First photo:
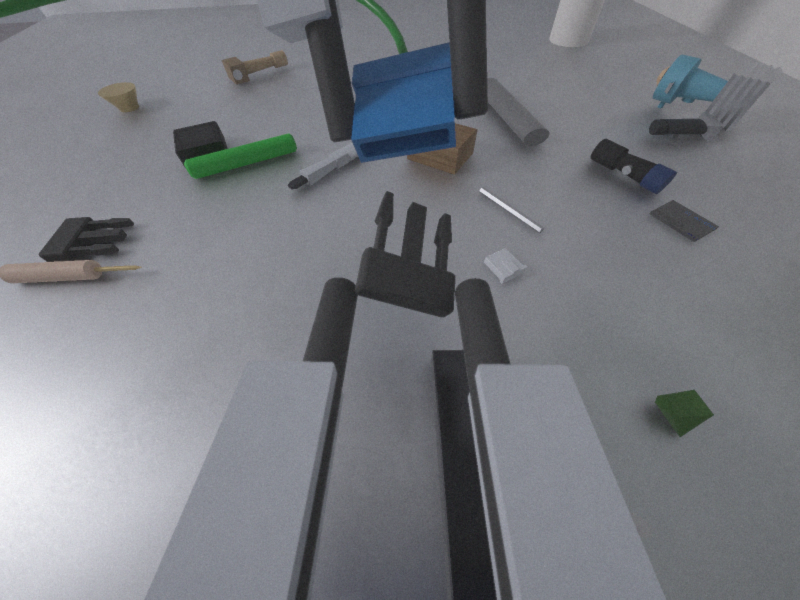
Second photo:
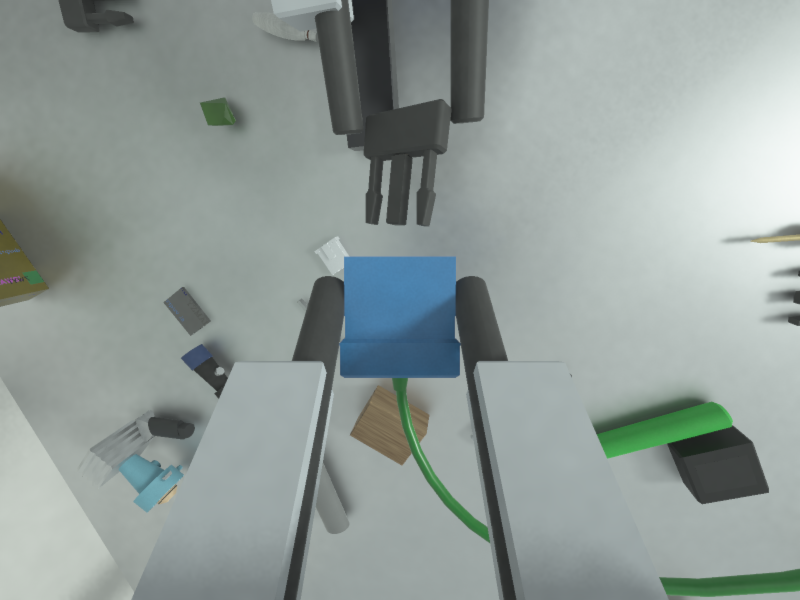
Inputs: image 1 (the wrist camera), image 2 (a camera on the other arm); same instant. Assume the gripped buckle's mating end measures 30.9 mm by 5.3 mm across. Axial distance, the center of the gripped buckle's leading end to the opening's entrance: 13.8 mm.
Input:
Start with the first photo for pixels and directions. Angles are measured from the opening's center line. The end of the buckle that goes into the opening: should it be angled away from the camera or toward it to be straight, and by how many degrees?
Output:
Toward the camera, 2°
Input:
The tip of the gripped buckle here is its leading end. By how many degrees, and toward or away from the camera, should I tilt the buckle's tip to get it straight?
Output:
2 degrees, toward the camera.
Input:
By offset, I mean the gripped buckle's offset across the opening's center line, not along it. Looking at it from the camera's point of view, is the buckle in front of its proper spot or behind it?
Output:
behind
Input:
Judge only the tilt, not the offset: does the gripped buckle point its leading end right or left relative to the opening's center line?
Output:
right
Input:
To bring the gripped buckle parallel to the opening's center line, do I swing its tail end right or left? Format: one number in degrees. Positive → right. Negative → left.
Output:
6
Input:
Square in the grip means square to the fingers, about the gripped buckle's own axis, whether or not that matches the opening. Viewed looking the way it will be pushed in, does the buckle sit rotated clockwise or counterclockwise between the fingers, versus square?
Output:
clockwise
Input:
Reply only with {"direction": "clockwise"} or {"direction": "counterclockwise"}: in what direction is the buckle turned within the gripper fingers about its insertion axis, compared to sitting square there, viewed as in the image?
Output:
{"direction": "clockwise"}
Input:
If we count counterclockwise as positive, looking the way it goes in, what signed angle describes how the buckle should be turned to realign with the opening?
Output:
34°
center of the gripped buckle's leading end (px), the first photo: [417, 207]
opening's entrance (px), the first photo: [404, 143]
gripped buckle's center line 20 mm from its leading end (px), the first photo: [411, 250]
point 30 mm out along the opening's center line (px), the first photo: [403, 213]
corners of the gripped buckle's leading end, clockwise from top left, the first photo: [386, 190], [451, 215], [444, 222], [382, 199]
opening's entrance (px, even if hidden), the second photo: [399, 257]
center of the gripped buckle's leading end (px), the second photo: [396, 224]
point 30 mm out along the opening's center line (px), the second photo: [399, 165]
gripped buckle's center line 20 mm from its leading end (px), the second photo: [400, 171]
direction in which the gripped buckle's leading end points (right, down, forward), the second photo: [-0.10, 0.98, 0.14]
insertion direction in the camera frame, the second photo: [0.00, 1.00, 0.09]
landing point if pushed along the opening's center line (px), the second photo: [396, 259]
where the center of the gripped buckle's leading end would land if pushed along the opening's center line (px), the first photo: [417, 179]
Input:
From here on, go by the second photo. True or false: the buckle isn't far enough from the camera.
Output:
False
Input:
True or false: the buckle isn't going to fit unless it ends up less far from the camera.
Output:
True
